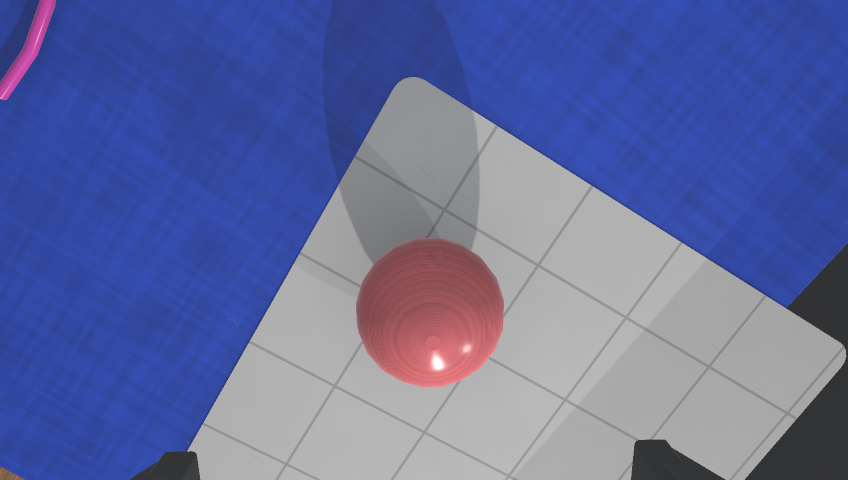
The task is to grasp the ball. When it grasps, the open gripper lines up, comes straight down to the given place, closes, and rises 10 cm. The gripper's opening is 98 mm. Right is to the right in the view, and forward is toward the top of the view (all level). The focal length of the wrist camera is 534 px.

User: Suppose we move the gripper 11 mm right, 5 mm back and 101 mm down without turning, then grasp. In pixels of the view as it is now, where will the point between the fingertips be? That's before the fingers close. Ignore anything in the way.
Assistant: (441, 318)

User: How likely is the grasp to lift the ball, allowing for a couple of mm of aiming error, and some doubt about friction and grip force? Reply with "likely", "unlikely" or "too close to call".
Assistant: likely

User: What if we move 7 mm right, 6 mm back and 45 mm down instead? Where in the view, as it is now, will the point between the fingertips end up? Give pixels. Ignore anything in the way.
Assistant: (438, 389)
